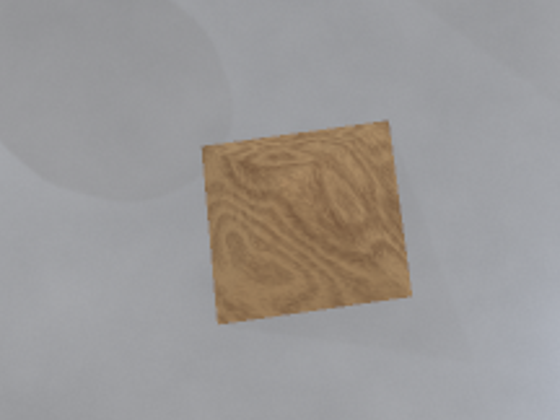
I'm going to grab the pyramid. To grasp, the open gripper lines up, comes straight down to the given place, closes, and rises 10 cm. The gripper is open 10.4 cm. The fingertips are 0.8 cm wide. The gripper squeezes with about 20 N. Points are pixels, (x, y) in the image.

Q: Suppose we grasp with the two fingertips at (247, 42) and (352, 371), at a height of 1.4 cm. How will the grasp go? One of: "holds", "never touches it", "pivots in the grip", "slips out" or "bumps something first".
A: slips out
